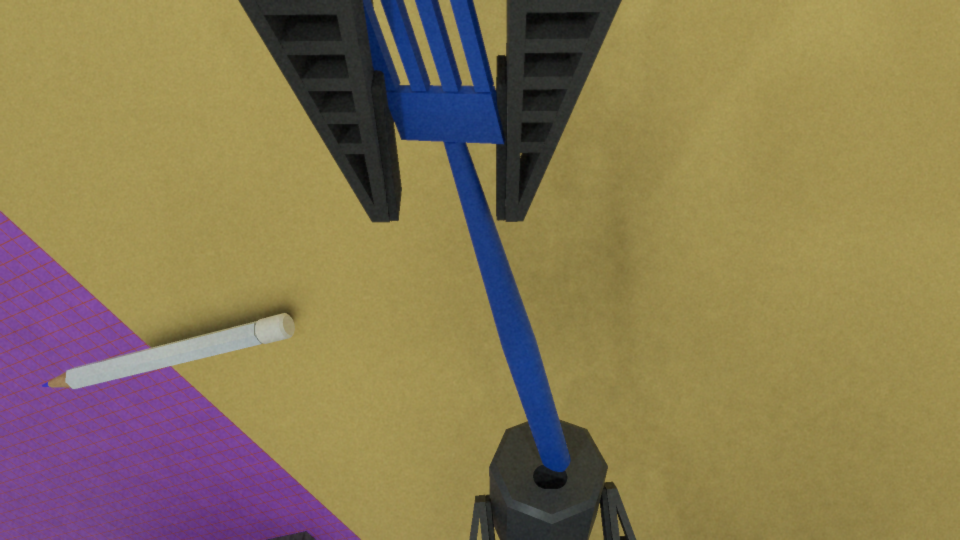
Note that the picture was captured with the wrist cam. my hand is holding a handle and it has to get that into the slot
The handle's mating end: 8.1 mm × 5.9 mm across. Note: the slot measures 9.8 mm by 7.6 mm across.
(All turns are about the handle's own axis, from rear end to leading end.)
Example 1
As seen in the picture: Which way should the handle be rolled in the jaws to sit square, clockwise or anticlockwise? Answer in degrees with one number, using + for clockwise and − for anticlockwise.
-18

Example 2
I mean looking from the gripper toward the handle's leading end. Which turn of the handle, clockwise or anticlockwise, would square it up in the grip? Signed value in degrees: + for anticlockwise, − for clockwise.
18
